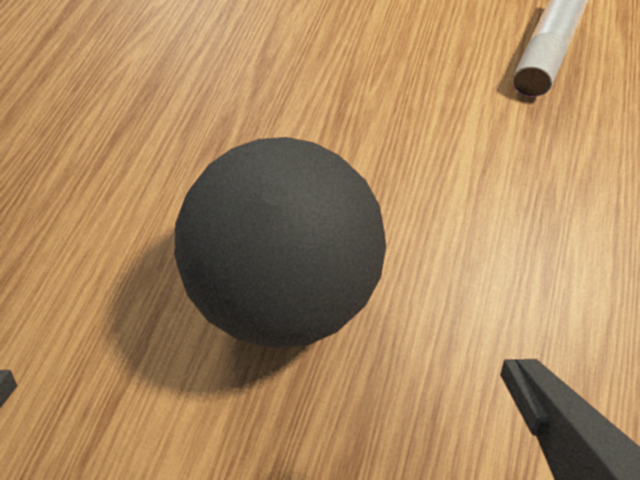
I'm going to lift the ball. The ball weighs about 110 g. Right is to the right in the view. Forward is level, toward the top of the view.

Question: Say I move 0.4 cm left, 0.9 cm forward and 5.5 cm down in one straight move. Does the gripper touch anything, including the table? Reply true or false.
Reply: false

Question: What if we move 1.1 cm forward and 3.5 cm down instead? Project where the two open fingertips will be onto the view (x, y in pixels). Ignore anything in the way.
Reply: (101, 348) and (446, 341)

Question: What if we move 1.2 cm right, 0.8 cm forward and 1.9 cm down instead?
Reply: (120, 348) and (514, 340)

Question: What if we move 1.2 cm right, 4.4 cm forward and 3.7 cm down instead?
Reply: (162, 242) and (470, 238)
